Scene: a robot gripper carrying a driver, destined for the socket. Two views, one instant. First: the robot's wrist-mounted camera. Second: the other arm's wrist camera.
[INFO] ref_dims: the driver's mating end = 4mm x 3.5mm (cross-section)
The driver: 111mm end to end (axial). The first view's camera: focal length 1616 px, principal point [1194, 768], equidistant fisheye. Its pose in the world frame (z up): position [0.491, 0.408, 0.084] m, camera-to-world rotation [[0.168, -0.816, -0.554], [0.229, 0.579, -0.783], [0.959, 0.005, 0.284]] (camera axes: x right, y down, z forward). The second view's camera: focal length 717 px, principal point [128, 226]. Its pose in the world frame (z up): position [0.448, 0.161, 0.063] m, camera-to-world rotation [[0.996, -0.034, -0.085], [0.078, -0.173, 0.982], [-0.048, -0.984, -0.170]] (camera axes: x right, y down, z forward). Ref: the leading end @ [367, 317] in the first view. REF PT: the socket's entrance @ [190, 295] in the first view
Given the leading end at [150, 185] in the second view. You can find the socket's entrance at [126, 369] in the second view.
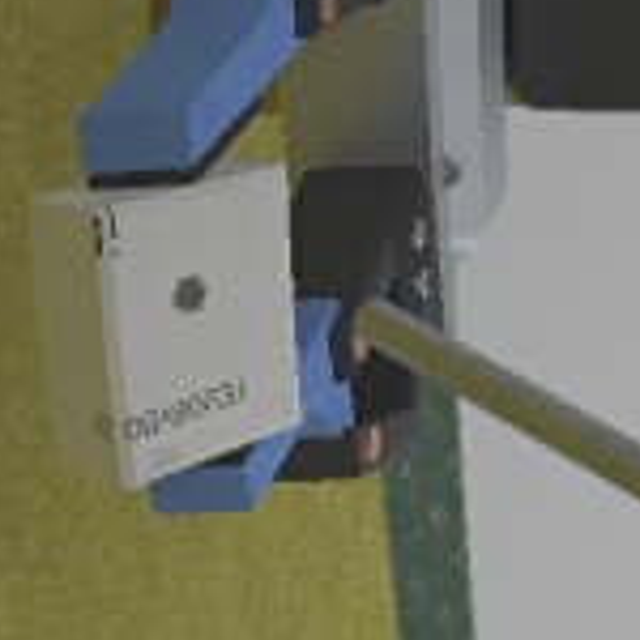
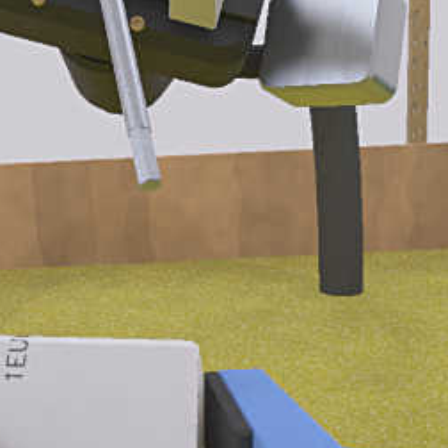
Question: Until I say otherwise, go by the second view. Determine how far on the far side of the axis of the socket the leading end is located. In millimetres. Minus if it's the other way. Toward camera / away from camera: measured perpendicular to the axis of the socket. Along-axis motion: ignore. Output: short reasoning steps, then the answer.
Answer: The second view: leading end at [150, 185], socket at [126, 369]
The first view: leading end at [367, 317], socket at [190, 295]
Let g be the gap along the axis, d the offset away from the second view's camera, and s the offset to the right in the second view
s ≈ 1.7 mm
In the second view it looks 28.4 mm out along the axis: 0.96 g - 0.29 d = 28.4
In the first view it looks -1.9 mm across the axis (down is positive): 0.55 d - 0.84 s = -1.9
Solving: g = 29.3 mm, d = -0.9 mm
So: -0.9
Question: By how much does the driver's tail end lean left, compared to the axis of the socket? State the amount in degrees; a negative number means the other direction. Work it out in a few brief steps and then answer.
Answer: Leading end at [150, 185]
30 mm back along its center line: [120, 40]
If it were straight, that would be at [160, 40]
The difference has a component of 40.5 px left
At about 5.67 px/mm, that's 40.5 / 5.67 = 7.1 mm
Its tail end leans asin(7.1 / 30) = 14° that way, so its leading end points right
So: +14
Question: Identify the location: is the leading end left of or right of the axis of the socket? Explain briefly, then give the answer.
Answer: Leading end at [150, 185], socket at [126, 369]
Gap along the axis ≈ 29.4 mm
Pushed straight in, it lands at [138, 368]
Its miss has a component of 12.1 px right
Scale that way ≈ 7.24 px/mm
Offset = 12.1 / 7.24 = 1.7 mm
So: right
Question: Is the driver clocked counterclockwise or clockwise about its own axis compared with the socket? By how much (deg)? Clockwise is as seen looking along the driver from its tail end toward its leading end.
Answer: Unclear from this view: somewhere between 27° clockwise and 2° counterclockwise. I'd look again from closer, or from another side.
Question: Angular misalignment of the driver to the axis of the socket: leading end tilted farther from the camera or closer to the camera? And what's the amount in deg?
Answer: 0°
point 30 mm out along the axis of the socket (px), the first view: [368, 339]
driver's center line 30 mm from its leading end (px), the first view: [612, 456]
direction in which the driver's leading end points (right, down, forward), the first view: [-0.86, -0.49, 0.14]
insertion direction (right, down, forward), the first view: [-0.90, -0.31, 0.30]
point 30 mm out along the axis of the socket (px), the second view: [140, 184]
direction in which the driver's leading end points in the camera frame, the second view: [0.17, 0.87, -0.46]
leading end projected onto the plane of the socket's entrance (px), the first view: [193, 276]
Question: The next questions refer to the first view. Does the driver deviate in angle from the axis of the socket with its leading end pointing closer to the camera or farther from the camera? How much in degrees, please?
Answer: closer, 8°
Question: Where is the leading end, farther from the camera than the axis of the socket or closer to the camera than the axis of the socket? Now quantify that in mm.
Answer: closer, 0.2 mm
